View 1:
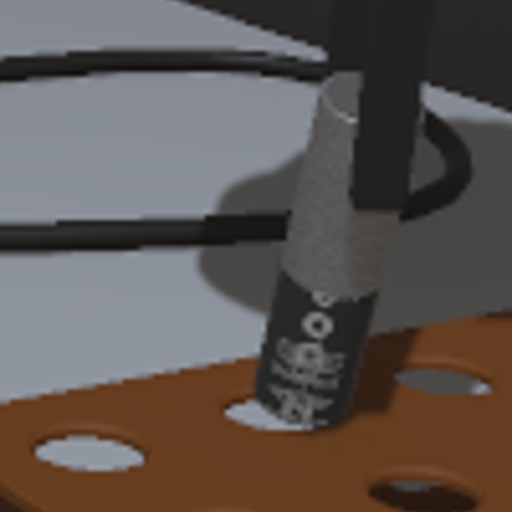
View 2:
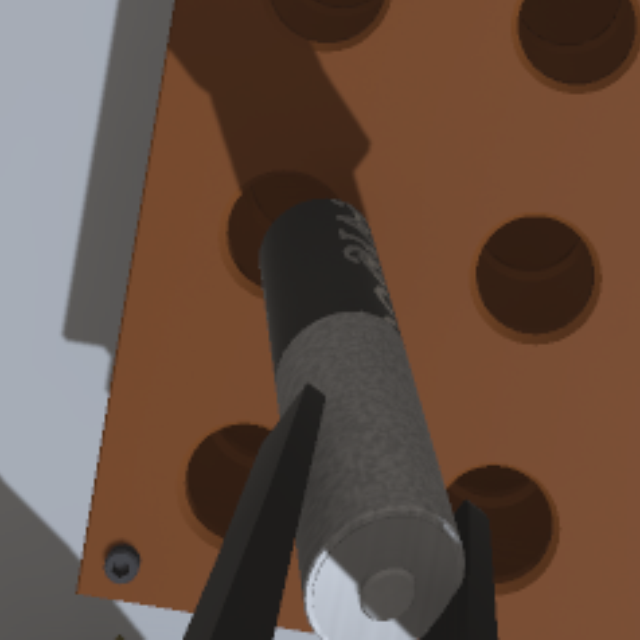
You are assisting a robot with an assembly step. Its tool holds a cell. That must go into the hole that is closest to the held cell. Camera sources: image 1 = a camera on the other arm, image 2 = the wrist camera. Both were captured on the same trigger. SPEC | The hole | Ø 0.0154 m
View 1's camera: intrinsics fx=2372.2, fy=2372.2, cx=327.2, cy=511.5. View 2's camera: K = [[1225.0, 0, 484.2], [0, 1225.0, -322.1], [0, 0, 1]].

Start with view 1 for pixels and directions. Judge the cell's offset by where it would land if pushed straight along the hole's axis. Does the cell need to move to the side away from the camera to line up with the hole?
Yes

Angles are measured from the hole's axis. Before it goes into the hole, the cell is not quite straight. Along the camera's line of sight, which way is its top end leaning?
Toward the camera

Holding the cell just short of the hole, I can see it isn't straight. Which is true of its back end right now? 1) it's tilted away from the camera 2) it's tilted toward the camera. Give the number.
2

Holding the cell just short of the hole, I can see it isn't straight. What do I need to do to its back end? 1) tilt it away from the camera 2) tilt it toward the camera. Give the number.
1

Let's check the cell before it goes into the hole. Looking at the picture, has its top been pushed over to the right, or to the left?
Right

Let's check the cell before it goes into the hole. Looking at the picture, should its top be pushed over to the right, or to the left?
Left

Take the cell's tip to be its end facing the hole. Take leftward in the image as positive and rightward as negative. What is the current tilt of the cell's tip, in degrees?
6°

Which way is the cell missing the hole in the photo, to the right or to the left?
It's missing it to the right.

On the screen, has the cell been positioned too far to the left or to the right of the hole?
It has been positioned too far to the right.

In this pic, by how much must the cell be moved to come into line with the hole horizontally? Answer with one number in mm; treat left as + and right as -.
+3.3 mm
